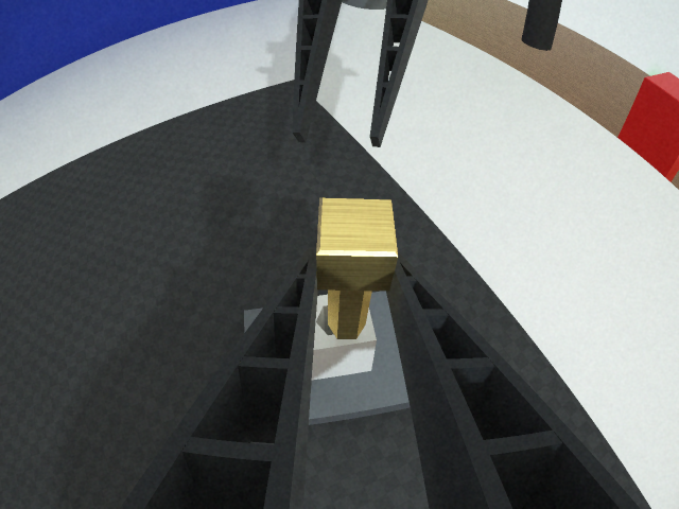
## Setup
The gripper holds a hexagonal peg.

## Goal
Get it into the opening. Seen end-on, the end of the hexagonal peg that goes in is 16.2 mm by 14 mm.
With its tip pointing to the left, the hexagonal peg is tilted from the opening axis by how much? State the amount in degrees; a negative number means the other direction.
+2.7
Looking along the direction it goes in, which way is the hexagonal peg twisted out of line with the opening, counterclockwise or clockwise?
It's twisted 9.5° clockwise out of line.
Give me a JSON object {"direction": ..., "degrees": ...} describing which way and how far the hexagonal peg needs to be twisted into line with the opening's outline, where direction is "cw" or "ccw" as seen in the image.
{"direction": "ccw", "degrees": 9.5}
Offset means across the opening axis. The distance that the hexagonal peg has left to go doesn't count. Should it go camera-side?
No.
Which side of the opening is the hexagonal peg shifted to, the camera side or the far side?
The camera side, 9 mm.
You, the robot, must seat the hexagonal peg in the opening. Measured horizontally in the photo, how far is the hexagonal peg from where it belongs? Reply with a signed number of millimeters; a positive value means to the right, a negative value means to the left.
+5 mm
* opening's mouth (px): (335, 319)
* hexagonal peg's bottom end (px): (346, 324)
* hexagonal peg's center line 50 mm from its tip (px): (354, 251)
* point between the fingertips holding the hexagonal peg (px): (351, 263)
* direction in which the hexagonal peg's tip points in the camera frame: [-0.03, 0.62, 0.79]
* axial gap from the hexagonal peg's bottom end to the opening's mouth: 11 mm
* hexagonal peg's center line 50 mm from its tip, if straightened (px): (346, 252)
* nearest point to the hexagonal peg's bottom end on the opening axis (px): (334, 307)
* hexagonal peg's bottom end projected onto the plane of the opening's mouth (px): (346, 335)
